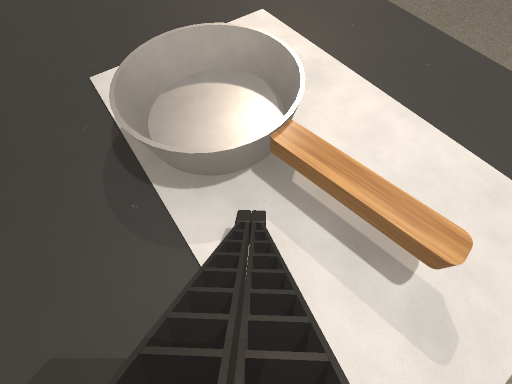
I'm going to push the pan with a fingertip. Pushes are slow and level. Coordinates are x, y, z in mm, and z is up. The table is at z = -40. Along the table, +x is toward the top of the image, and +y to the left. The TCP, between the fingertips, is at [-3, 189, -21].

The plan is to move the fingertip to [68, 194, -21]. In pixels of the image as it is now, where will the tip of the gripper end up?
[246, 132]

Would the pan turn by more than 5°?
Yes.
